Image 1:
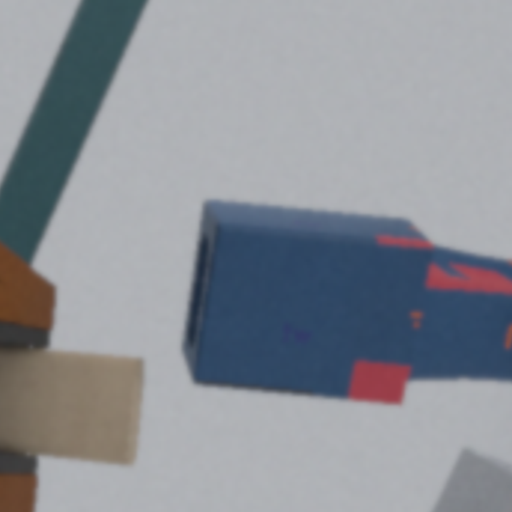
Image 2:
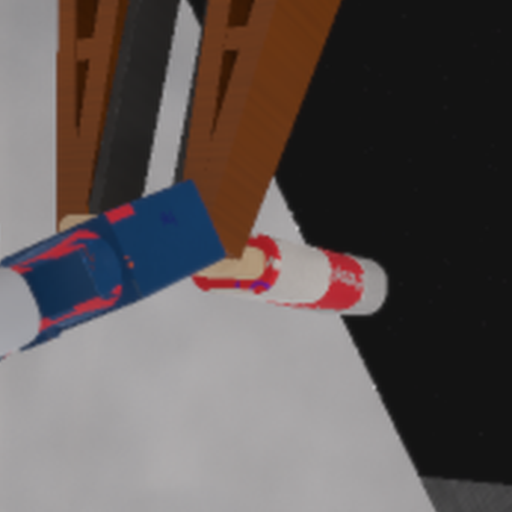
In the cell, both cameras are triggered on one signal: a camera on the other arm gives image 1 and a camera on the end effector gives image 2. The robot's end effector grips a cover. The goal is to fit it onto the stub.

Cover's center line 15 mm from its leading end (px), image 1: (367, 307)
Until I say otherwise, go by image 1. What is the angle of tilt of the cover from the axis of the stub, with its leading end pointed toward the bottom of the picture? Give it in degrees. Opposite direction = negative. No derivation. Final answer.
-0.6
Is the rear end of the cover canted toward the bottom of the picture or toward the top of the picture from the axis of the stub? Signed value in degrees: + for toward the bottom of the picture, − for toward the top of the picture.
0.6
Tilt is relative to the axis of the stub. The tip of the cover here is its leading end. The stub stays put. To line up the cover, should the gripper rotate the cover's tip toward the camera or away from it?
Rotate the tip 19.1° away from the camera.
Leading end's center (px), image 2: (157, 239)
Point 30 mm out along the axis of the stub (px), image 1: (497, 449)
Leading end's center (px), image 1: (197, 290)
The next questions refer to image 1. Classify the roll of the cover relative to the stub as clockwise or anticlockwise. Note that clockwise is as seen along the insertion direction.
Anticlockwise
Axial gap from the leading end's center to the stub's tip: 0.42 cm
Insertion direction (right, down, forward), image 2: [0.63, 0.10, 0.77]
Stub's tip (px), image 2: (92, 233)
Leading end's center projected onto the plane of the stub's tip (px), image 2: (175, 243)
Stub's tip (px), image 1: (136, 411)
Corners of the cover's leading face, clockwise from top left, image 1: (203, 196), (217, 223), (192, 387), (180, 350)
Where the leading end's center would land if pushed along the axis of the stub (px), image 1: (150, 287)
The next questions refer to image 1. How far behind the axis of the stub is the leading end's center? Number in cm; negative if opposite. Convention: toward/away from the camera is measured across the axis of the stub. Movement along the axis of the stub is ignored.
0.15
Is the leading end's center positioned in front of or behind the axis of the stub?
Behind
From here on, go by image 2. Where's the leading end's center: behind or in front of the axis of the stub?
In front
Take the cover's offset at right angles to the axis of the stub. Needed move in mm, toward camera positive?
-11.2 mm
